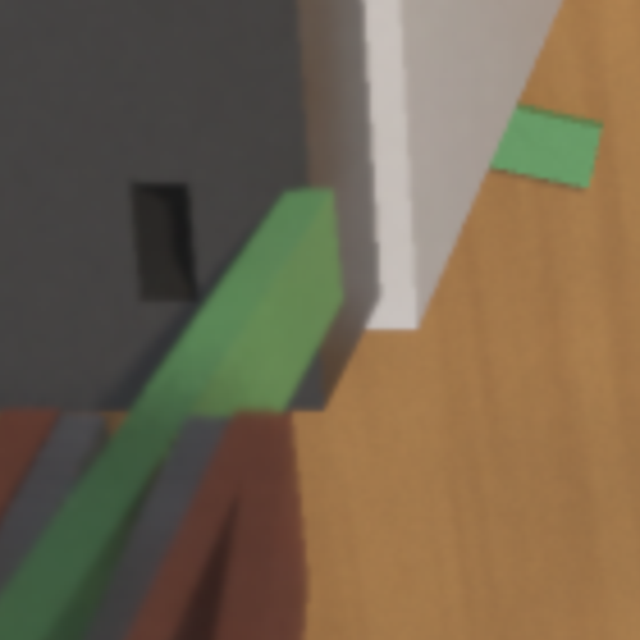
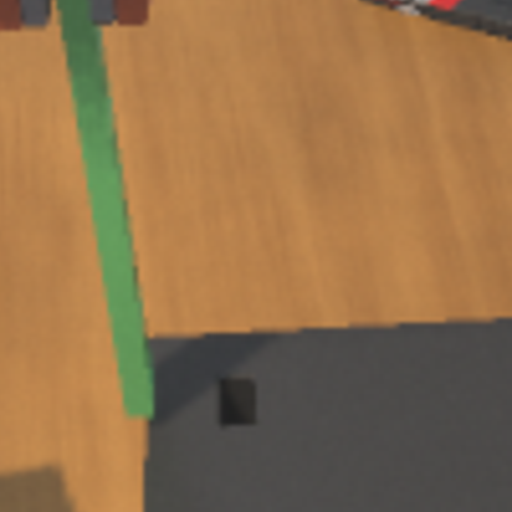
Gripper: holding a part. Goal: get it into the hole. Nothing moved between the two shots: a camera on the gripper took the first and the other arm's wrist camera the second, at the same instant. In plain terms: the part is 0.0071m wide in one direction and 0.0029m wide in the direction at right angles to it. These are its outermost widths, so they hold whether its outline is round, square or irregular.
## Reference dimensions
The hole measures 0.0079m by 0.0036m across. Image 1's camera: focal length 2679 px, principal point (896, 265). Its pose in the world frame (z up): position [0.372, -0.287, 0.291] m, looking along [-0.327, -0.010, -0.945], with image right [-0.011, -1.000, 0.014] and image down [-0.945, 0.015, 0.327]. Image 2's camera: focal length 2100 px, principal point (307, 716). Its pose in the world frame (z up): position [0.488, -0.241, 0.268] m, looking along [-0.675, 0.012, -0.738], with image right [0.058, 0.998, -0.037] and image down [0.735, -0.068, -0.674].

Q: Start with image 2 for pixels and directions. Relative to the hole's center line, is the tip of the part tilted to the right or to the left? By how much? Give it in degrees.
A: 2 degrees right
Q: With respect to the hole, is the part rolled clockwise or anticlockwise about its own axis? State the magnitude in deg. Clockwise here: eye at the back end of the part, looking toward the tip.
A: 2 degrees anticlockwise
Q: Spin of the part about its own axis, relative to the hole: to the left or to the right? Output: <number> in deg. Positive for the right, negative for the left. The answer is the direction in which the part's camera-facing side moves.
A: 2
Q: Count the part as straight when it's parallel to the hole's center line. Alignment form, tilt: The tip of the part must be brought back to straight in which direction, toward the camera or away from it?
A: The tip must be brought back 3° toward the camera.
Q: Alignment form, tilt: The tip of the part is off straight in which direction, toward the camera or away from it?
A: The tip is off straight by 3° away from the camera.
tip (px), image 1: (314, 246)
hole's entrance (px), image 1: (163, 244)
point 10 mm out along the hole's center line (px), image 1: (122, 298)
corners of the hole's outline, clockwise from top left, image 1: (129, 183), (187, 184), (197, 303), (139, 303)
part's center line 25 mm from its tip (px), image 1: (234, 375)
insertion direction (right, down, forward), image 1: [-0.01, -0.33, 0.94]
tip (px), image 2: (139, 393)
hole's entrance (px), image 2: (237, 399)
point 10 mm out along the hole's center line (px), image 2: (231, 320)
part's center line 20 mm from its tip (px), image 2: (113, 233)
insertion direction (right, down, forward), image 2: [0.04, 0.67, 0.74]
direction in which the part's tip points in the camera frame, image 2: [0.06, 0.64, 0.77]
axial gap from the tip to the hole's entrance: 2 mm
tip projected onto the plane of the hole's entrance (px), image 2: (141, 408)
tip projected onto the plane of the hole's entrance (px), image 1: (320, 236)
